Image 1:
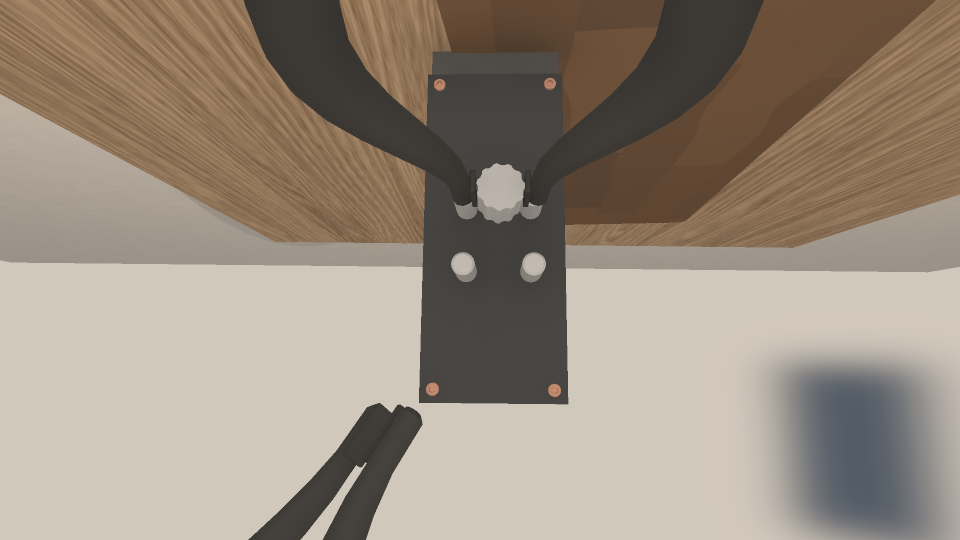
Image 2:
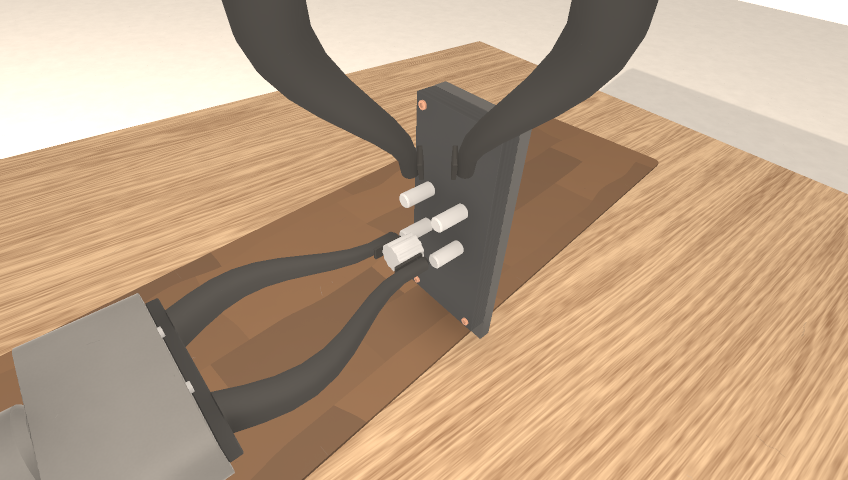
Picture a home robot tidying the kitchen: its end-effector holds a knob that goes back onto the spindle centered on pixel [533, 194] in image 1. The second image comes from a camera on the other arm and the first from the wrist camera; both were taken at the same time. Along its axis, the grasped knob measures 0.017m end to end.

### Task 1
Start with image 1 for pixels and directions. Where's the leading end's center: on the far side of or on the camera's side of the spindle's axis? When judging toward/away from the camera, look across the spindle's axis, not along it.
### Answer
Camera's side
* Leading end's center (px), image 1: (499, 201)
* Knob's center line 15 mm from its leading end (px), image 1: (500, 188)
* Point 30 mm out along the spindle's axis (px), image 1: (540, 164)
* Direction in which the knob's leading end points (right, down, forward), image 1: [0.00, 0.16, 0.99]
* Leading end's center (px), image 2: (414, 246)
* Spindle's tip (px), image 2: (403, 237)
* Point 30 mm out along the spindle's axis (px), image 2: (361, 259)
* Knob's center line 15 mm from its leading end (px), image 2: (393, 257)
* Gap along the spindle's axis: 2 mm
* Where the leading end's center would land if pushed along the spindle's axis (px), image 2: (417, 244)
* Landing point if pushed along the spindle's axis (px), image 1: (499, 203)
